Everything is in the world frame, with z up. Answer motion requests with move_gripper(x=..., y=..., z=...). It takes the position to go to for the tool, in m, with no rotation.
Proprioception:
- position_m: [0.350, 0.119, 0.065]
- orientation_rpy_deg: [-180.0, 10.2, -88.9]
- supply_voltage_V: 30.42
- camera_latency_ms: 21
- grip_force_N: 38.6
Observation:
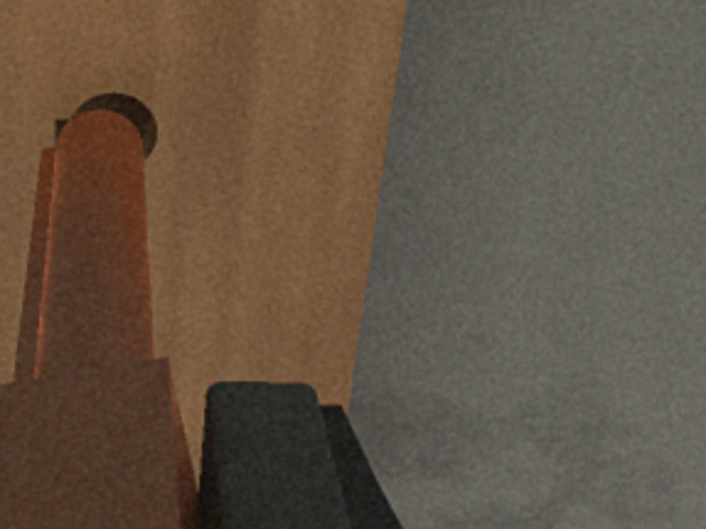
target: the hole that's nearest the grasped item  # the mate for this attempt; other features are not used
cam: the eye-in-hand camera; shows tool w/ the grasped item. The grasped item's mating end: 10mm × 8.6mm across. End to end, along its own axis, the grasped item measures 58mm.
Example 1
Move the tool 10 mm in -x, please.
move_gripper(x=0.340, y=0.119, z=0.065)
